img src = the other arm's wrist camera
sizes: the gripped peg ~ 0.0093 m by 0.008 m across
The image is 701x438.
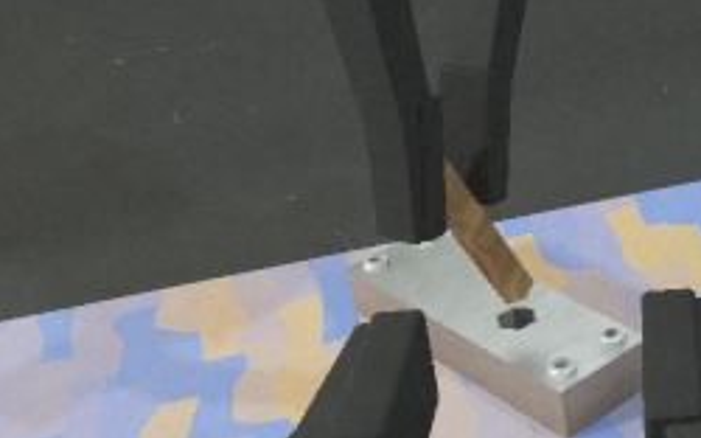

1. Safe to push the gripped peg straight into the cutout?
Not yet. Swing the gripped peg's back end 19° to the right and 16° away from the viewer, pivoting on its leading end. Twist it 17° clockwise, as seen from its back end. Shift the gripped peg 0.7 mm to the left and 4.7 mm away from the viewer. Then slide it straight in.
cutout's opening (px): (516, 318)
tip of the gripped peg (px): (515, 288)
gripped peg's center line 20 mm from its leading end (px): (474, 233)
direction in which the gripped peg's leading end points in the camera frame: [0.37, 0.54, 0.75]
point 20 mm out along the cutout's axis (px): (504, 243)
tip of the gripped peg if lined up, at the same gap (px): (510, 277)
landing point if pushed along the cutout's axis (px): (521, 329)
